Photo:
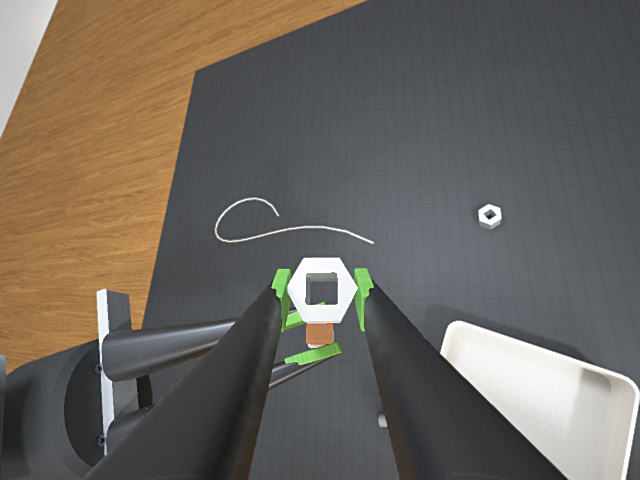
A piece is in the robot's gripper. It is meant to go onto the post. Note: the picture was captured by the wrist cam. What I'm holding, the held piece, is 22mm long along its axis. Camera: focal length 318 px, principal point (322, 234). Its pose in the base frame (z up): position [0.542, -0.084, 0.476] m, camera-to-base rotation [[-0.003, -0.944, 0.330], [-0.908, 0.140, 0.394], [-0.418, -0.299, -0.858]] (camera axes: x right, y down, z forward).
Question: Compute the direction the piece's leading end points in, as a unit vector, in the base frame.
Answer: [0.02, 0.38, -0.93]
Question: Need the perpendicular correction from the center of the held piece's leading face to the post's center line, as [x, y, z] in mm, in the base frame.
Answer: [-15.0, 1.9, 0.9]
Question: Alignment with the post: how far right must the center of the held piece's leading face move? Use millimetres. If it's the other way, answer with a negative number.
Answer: -2
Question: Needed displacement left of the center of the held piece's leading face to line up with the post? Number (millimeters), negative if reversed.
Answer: 2
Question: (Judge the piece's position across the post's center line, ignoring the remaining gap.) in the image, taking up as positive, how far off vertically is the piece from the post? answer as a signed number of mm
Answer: +15 mm
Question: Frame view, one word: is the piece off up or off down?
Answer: up
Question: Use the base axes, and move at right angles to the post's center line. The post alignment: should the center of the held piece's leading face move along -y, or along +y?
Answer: +y
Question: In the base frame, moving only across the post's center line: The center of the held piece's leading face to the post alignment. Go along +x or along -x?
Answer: -x
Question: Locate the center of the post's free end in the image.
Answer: (319, 329)
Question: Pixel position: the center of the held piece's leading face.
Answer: (323, 295)
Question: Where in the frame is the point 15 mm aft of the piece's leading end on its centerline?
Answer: (322, 290)
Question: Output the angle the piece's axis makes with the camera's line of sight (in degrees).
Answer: 8
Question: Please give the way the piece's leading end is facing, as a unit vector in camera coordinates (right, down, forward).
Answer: [0.05, 0.31, 0.95]
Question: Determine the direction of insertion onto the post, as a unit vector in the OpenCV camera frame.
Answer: [0.00, 0.33, 0.94]
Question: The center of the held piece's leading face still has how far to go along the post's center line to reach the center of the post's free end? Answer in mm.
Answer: Hard to tell when looking along the axis: probably 0 to 13 mm. A look from the side would settle it.
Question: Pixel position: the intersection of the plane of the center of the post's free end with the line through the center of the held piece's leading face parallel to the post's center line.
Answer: (323, 298)
